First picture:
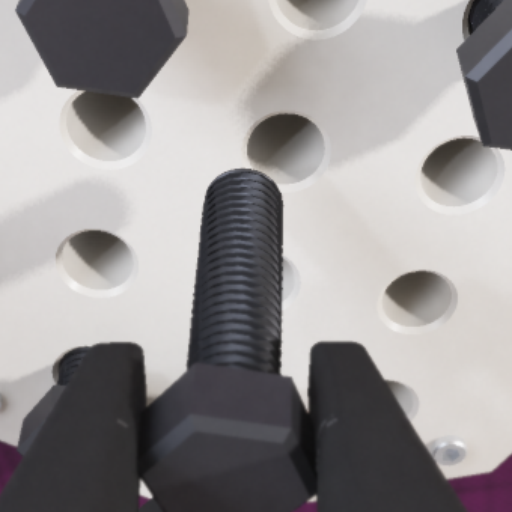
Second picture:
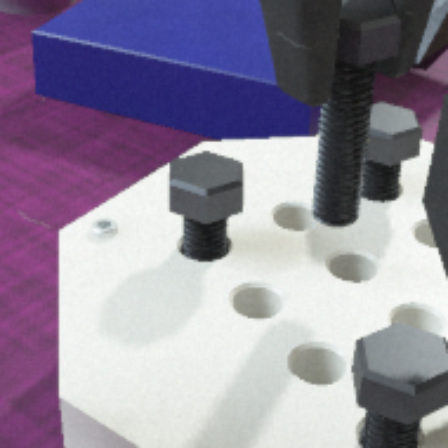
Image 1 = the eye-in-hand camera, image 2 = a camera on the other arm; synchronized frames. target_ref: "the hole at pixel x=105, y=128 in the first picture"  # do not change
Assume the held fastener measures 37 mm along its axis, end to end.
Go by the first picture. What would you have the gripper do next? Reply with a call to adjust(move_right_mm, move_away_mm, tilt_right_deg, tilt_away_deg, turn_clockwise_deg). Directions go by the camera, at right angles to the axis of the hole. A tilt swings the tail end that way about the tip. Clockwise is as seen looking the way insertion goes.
adjust(-14.6, 0.2, 2, -2, 0)
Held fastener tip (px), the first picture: x=243, y=200
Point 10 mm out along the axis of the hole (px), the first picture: x=96, y=177
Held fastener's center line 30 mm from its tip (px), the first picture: x=231, y=417
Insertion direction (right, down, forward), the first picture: [0.00, -0.70, 0.71]
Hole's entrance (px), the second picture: x=258, y=299
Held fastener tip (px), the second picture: x=335, y=213
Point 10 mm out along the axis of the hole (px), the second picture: x=261, y=250
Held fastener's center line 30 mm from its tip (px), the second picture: x=351, y=49
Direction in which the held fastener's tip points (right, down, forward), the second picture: [0.02, 0.86, 0.52]
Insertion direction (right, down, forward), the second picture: [0.01, 0.88, 0.47]
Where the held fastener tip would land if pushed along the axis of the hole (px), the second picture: x=328, y=271
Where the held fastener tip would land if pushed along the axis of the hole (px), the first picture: x=243, y=141
